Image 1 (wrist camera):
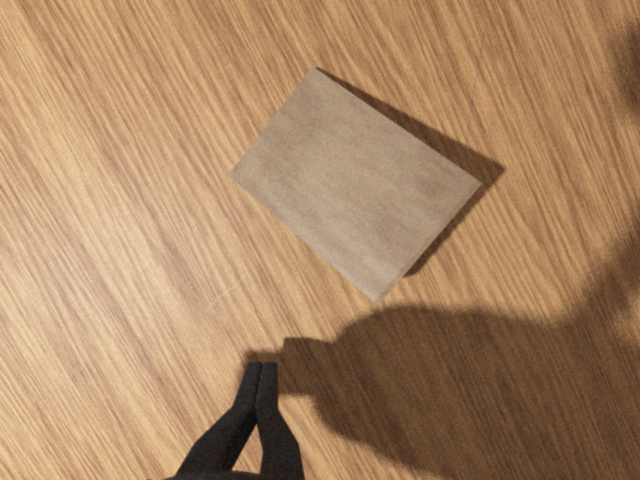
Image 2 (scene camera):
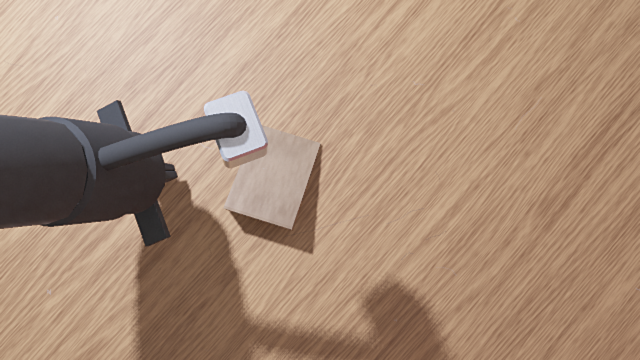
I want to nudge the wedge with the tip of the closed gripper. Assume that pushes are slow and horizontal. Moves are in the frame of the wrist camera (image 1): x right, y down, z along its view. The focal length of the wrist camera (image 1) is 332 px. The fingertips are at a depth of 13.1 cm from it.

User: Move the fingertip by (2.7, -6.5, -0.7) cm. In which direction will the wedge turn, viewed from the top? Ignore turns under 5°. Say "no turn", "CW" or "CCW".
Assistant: CW

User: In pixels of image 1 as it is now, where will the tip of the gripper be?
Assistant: (332, 206)

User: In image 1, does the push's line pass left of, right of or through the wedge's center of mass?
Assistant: Left of it
